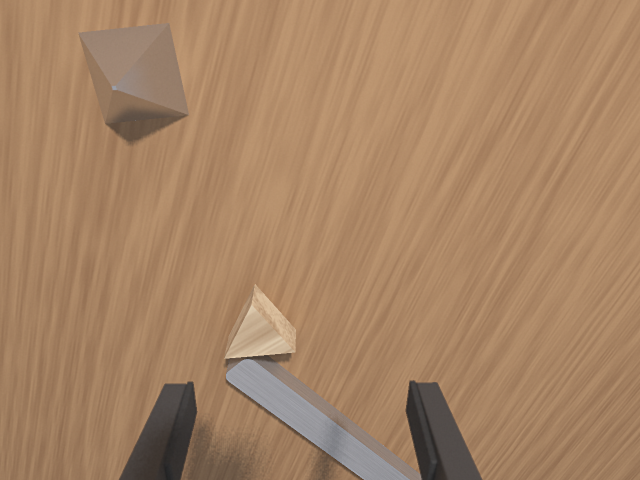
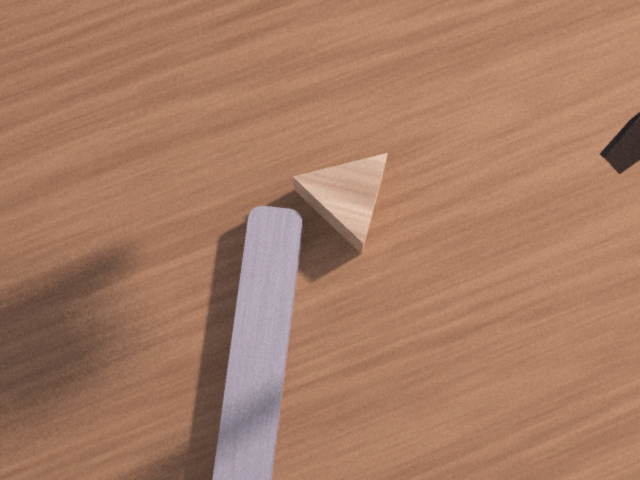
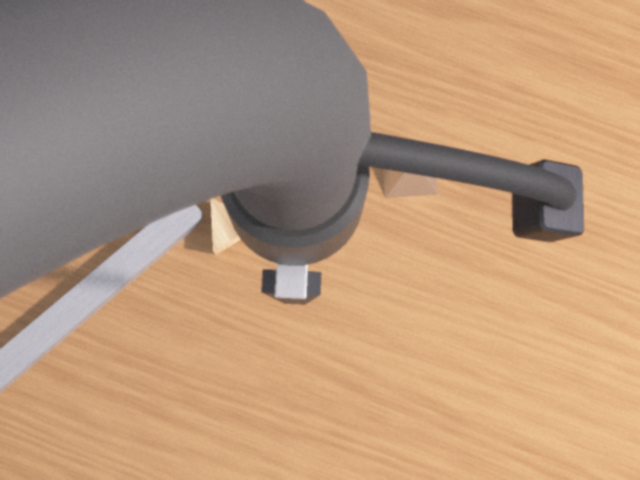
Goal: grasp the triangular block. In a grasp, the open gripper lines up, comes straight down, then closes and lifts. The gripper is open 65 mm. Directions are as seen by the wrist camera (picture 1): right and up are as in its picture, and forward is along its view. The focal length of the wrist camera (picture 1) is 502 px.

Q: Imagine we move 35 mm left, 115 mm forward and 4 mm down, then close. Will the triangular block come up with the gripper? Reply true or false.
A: true

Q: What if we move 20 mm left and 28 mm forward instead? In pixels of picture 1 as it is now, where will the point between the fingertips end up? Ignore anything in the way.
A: (250, 371)

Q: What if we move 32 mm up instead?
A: (302, 292)

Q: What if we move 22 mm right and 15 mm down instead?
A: (374, 443)

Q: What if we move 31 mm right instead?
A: (404, 395)

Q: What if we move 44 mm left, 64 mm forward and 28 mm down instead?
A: (206, 415)

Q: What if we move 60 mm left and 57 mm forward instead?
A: (165, 353)
